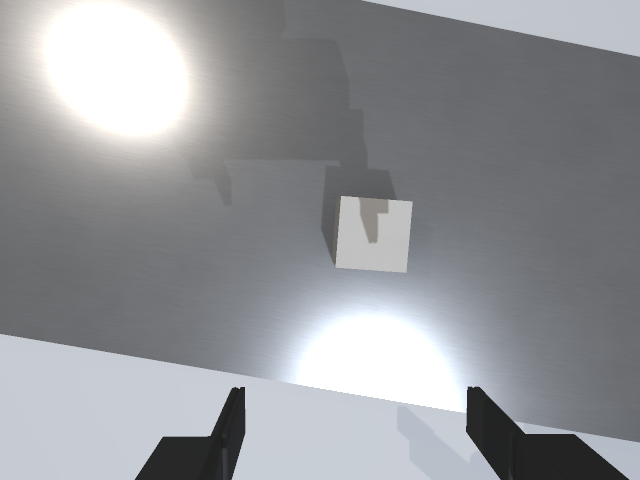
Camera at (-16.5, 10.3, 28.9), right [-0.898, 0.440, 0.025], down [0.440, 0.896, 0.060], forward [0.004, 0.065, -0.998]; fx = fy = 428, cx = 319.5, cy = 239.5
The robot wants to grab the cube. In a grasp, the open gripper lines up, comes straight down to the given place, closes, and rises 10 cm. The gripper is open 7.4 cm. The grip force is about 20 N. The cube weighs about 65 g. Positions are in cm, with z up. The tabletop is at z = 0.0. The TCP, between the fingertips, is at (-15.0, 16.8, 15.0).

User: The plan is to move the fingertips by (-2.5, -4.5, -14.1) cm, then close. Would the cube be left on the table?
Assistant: Yes
